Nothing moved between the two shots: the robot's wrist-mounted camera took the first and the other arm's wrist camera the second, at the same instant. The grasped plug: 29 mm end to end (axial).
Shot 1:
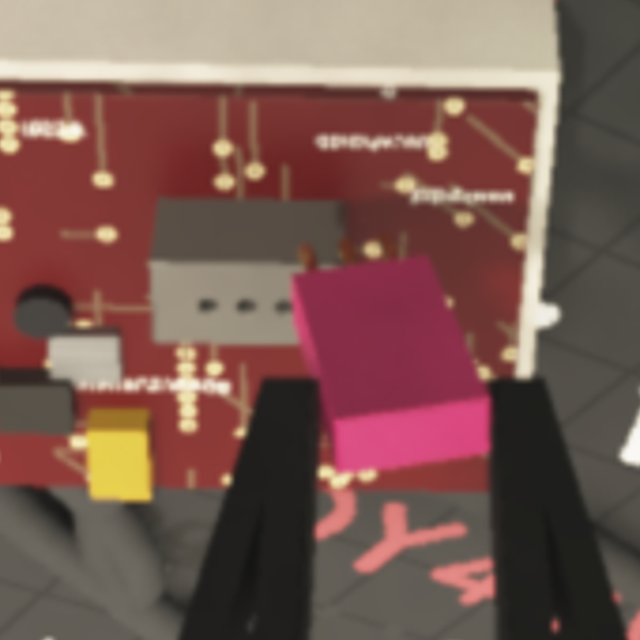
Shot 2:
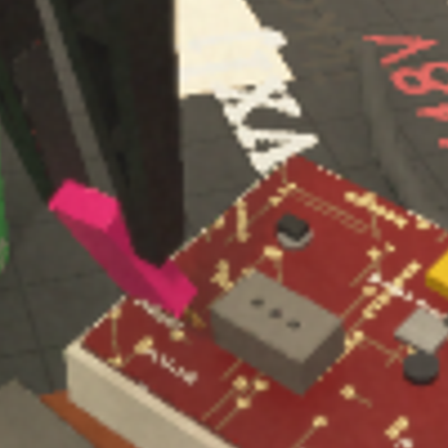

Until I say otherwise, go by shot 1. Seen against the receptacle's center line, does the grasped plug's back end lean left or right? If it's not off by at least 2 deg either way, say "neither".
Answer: right
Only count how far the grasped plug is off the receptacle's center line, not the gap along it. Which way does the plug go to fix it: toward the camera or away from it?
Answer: Away from the camera, 10.8 mm.
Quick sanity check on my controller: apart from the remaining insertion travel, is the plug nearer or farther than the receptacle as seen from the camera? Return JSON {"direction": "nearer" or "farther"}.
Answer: {"direction": "nearer"}
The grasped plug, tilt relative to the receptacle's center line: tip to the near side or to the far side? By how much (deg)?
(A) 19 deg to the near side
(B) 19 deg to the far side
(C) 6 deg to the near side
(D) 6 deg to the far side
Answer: B
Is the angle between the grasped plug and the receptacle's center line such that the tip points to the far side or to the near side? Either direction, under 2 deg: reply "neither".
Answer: far side
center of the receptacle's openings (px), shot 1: (246, 307)
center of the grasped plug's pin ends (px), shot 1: (344, 245)
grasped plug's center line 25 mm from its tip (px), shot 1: (403, 404)
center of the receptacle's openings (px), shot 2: (275, 312)
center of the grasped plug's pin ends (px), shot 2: (183, 318)
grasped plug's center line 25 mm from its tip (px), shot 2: (100, 222)
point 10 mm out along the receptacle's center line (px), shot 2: (271, 266)
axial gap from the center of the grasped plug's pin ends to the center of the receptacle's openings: 2.3 mm
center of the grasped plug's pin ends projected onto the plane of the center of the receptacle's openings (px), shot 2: (184, 328)
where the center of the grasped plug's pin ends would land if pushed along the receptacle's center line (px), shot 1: (345, 225)
